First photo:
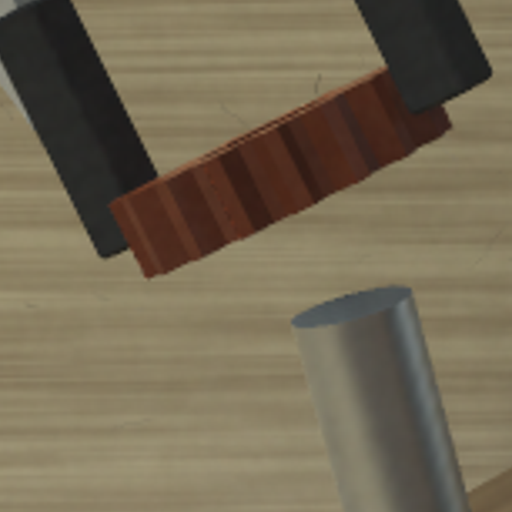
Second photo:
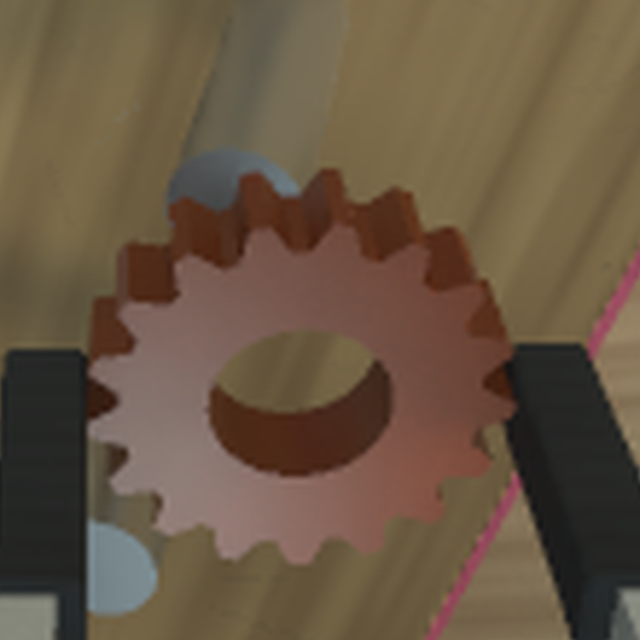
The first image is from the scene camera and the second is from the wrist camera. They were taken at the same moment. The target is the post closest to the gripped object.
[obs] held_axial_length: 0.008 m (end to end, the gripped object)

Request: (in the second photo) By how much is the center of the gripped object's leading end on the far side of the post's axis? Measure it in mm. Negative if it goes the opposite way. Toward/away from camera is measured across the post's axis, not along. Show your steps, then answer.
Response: The second photo: leading end at (290, 342), post at (234, 210)
The first photo: leading end at (299, 202), post at (351, 306)
Let g be the gap along the axis, d the offset away from the second photo's camera, and s the offset to the right in the second photo
s ≈ 7.2 mm
In the second photo it looks 9.1 mm out along the axis: 0.54 g + 0.84 d - 0.04 s = 9.1
In the first photo it looks 11.2 mm out along the axis: 0.98 g + 0.15 d + 0.13 s = 11.2
Solving: g = 9.7 mm, d = 4.9 mm
So: 4.9
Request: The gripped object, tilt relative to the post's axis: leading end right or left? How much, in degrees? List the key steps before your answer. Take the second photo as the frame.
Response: Leading end at (290, 342)
10 mm back along its center line: (303, 420)
If it were straight, that would be at (274, 418)
The difference has a component of 29.2 px right
At about 13.06 px/mm, that's 29.2 / 13.06 = 2.2 mm
Its tail end leans asin(2.2 / 10) = 13° that way, so its leading end points left
So: 13 degrees left
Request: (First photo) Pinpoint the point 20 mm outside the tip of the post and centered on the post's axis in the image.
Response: (297, 108)
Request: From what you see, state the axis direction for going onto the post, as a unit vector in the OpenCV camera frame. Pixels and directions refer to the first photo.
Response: [0.25, 0.93, 0.25]
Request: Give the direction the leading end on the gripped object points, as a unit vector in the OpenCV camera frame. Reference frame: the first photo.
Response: [0.44, 0.89, 0.13]
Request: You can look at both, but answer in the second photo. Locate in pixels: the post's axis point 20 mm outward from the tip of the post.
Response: (194, 347)
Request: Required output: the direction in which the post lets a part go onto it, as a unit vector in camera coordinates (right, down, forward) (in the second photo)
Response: [0.21, -0.48, 0.85]
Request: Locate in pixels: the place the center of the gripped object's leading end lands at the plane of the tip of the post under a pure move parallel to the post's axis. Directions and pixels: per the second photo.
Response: (303, 277)
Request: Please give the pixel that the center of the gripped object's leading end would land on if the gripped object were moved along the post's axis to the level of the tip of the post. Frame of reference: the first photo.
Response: (325, 295)
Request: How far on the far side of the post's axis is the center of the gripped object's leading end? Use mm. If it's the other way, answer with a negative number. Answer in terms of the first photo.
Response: 8.5
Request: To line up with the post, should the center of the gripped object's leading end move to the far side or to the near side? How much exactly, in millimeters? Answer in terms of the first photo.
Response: 8.5 mm to the near side
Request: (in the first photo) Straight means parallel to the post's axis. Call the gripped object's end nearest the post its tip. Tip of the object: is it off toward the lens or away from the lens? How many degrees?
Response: Toward the lens, 7°
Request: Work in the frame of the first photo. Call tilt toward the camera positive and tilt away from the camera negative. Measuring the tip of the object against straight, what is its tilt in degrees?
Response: +7°
